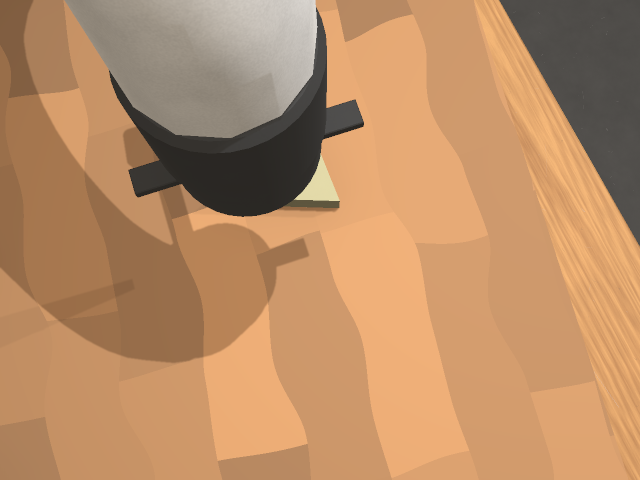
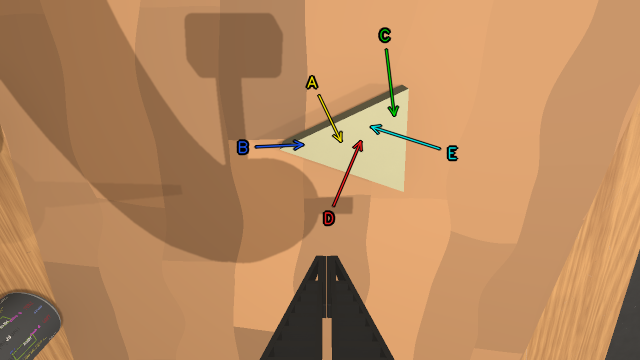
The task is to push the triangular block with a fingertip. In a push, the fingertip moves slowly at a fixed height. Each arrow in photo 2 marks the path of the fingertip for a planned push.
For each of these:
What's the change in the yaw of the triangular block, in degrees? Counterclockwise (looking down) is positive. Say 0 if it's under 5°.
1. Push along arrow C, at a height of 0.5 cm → -24
